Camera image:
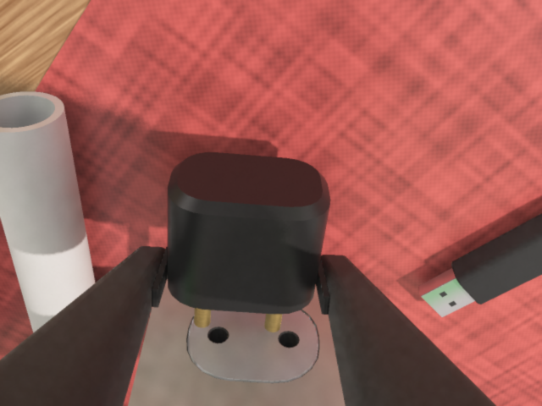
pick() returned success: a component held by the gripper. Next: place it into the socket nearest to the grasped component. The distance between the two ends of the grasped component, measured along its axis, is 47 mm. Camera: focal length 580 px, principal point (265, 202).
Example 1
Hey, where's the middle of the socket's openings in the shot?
(253, 337)

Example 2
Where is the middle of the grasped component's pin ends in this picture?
(237, 325)

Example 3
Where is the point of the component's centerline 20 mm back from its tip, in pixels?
(242, 268)

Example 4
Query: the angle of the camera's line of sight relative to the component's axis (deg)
45

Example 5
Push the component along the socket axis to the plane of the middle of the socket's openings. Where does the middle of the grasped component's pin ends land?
(237, 329)

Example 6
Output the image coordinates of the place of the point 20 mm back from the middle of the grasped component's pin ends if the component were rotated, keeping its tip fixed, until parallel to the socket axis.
(239, 271)

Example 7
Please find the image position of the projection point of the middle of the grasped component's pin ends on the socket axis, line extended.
(253, 333)

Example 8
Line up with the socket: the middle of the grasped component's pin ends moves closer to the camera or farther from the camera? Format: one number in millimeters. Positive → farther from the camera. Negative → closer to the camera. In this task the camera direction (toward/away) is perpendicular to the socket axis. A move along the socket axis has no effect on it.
-2.3

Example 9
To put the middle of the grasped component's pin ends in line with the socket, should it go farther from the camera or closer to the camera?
closer

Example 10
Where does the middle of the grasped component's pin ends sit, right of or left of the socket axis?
left

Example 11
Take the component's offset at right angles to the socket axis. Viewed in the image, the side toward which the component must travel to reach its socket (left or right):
Right

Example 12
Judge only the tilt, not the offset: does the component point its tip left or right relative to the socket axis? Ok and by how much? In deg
2° left

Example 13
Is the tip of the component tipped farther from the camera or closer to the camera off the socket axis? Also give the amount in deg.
4° closer

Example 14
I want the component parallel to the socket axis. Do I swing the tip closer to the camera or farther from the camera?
farther
